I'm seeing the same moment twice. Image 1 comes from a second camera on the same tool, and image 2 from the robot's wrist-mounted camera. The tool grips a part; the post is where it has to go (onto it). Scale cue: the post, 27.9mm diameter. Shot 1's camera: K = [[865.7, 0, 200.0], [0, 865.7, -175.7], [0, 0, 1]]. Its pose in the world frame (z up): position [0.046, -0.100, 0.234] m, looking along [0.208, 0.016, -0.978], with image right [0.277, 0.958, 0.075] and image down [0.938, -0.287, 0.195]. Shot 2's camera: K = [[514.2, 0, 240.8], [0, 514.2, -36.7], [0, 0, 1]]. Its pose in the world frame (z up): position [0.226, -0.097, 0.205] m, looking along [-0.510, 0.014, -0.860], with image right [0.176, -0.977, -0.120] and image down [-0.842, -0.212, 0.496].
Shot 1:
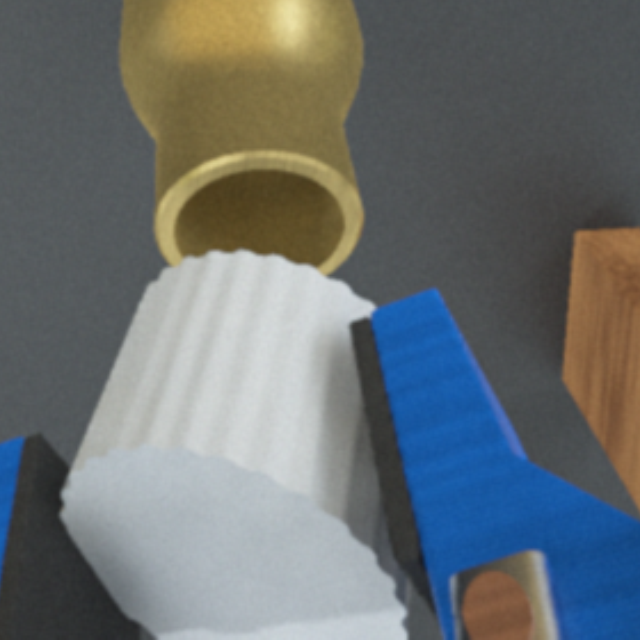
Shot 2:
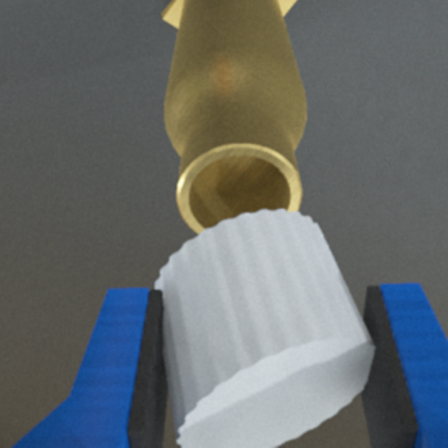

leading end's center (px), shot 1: (274, 362)
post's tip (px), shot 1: (259, 230)
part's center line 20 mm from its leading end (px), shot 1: (227, 557)
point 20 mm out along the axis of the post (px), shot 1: (275, 384)
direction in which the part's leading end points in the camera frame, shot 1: [0.29, -0.37, 0.88]
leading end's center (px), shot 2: (241, 269)
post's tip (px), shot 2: (239, 198)
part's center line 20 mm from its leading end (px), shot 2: (279, 392)
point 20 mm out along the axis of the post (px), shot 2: (243, 277)
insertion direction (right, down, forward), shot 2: [-0.04, -0.30, 0.95]
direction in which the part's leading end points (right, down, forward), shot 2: [-0.29, -0.47, 0.83]
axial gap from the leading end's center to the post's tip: 18 mm
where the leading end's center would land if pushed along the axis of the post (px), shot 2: (238, 199)
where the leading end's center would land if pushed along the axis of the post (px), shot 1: (259, 228)
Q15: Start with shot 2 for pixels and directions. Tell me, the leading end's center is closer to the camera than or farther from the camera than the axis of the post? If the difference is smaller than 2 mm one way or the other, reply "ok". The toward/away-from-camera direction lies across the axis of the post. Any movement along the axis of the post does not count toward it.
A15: ok
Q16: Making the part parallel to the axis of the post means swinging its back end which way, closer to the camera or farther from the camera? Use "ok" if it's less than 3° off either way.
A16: closer
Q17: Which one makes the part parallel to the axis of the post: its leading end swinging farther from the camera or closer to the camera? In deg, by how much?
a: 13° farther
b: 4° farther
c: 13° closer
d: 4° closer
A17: a
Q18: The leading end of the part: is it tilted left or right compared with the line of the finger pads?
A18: left
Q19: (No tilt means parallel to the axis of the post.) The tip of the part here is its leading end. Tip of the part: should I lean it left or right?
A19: Right.
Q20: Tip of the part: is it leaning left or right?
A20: Left.
